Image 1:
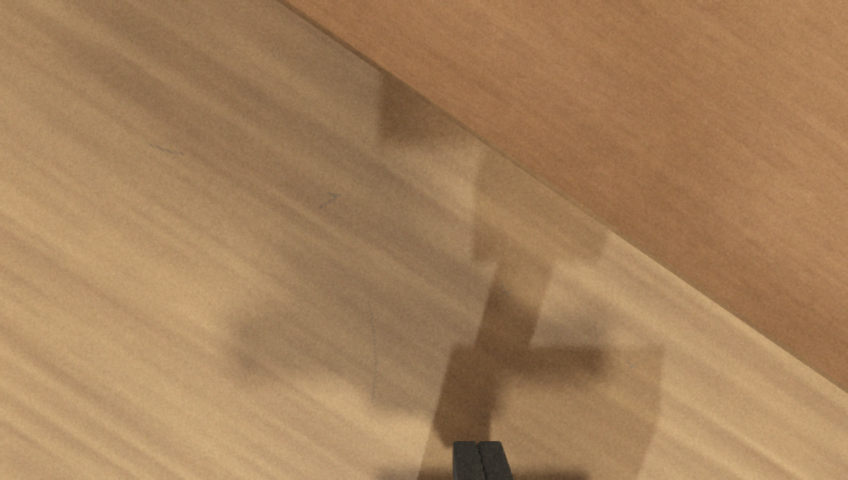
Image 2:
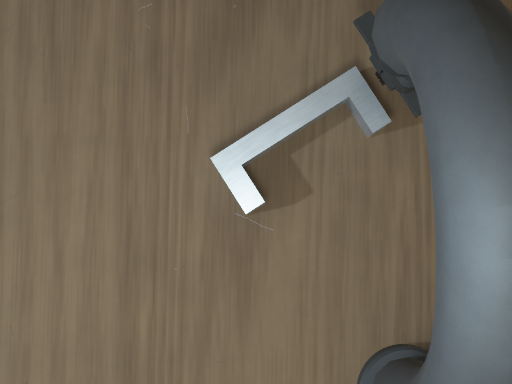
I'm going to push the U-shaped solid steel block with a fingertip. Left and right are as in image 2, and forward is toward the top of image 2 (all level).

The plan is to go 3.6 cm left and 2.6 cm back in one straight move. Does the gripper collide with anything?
Yes.
